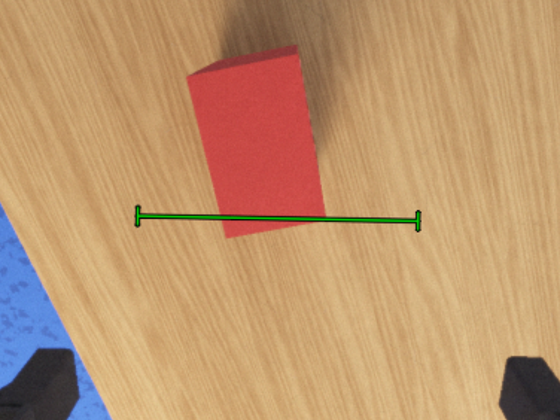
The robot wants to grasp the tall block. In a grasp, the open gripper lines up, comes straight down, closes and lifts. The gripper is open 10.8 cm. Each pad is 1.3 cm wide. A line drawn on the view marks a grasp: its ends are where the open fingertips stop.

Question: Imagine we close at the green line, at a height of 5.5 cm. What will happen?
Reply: It slips out as the fingers close.
